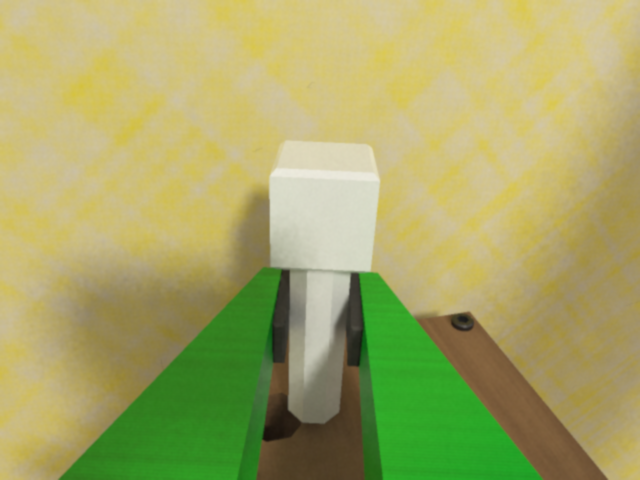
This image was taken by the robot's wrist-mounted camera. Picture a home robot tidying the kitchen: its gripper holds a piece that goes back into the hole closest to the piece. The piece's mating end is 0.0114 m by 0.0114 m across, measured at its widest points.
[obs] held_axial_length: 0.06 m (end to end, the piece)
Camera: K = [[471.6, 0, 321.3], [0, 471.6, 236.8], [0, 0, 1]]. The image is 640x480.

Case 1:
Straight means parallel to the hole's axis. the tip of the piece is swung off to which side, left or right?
left
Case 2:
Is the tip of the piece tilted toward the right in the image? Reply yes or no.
no
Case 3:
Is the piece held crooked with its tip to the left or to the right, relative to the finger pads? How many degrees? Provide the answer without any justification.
0°
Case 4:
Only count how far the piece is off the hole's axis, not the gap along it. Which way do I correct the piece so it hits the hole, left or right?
left
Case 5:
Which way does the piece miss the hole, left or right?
right
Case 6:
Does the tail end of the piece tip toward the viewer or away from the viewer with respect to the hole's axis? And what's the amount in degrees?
Away, 1°
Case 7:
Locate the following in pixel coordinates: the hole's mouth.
(274, 416)
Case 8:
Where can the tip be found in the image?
(314, 404)
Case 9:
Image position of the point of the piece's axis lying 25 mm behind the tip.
(318, 317)
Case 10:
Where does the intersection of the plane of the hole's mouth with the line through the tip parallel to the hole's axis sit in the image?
(314, 411)
